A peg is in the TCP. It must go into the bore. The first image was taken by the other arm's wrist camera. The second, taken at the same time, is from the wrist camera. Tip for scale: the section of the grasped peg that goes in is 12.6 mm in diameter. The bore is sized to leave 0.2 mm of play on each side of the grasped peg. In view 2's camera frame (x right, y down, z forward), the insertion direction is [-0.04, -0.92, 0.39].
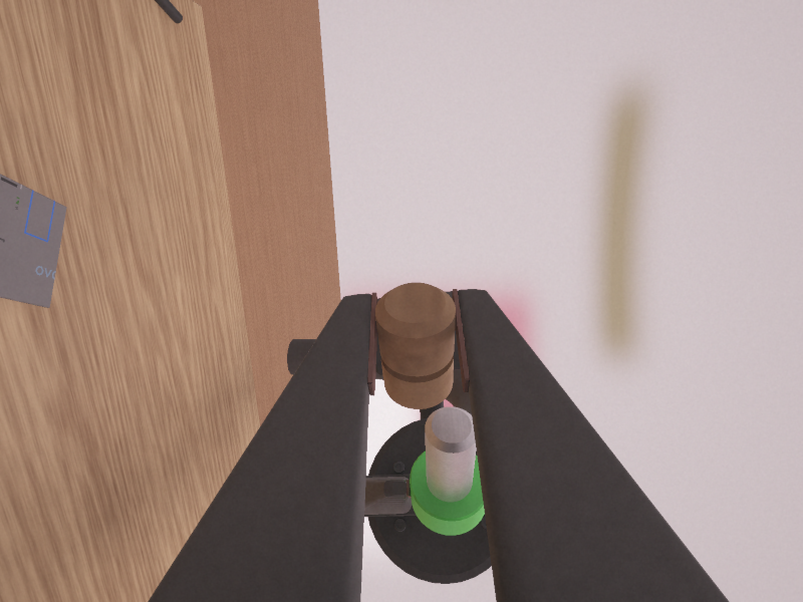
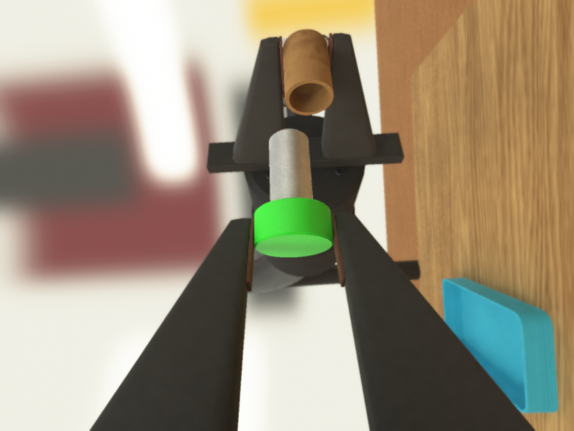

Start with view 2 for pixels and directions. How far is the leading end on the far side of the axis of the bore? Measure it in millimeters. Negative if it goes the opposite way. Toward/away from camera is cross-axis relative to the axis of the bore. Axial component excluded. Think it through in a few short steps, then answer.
Leading end at [288, 137], bore at [309, 98]
Gap along the axis ≈ 11.4 mm
Pushed straight in, it lands at [287, 110]
Its miss has a component of 9.4 px further from the camera
Scale that way ≈ 2.14 px/mm
Offset = 9.4 / 2.14 = 4.4 mm
=> 4.4
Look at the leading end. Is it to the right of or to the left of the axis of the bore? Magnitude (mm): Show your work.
Leading end at [288, 137], bore at [309, 98]
Gap along the axis ≈ 11.4 mm
Pushed straight in, it lands at [287, 110]
Its miss has a component of 22.9 px to the left
Scale that way ≈ 3.03 px/mm
Offset = 22.9 / 3.03 = 7.6 mm
=> Left, 7.6 mm
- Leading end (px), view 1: [451, 425]
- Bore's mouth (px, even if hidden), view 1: [418, 380]
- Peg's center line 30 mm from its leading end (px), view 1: [449, 485]
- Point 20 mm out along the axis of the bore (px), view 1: [420, 429]
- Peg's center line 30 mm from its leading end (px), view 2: [292, 224]
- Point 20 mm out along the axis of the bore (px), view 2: [313, 150]
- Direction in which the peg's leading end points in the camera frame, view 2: [-0.04, -0.92, 0.39]
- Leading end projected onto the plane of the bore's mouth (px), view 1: [452, 396]
